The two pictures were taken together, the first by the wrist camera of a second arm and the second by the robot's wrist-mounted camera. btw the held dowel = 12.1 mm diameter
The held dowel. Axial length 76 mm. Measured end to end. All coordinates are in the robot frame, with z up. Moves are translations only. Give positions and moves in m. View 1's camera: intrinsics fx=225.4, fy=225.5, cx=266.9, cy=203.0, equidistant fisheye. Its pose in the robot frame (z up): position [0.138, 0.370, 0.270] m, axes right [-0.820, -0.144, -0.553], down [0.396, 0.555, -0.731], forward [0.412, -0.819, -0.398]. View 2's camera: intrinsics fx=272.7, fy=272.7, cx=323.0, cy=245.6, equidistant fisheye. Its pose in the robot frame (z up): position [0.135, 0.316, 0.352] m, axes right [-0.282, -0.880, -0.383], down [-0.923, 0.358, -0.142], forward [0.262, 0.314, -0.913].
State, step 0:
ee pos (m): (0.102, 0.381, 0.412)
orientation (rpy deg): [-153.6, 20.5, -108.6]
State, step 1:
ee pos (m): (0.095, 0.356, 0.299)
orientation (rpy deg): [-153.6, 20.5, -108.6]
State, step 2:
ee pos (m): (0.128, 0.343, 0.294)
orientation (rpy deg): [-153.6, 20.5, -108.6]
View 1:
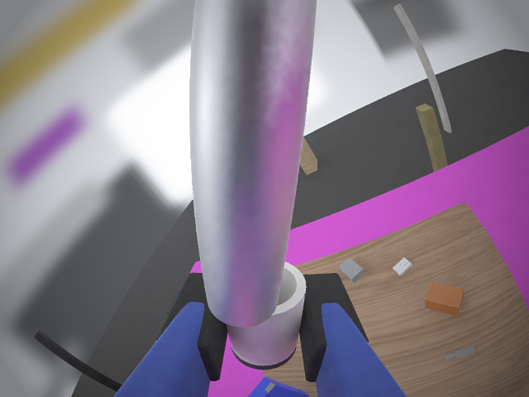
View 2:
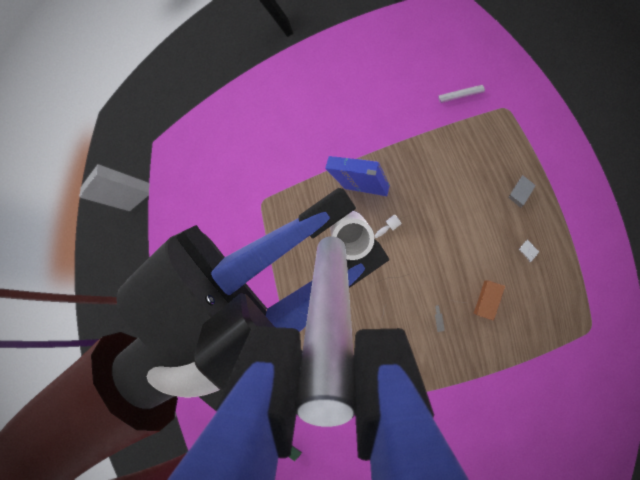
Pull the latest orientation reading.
[-153.6, 20.5, -108.6]
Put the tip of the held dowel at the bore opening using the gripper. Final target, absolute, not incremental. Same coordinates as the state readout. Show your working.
Now at (0.128, 0.343, 0.294)
Move by (0.002, -0.009, -0.006)
x: 0.128 + 0.002 = 0.130
y: 0.343 - 0.009 = 0.334
z: 0.294 - 0.006 = 0.288
So: (0.130, 0.334, 0.288)
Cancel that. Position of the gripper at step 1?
(0.095, 0.356, 0.299)
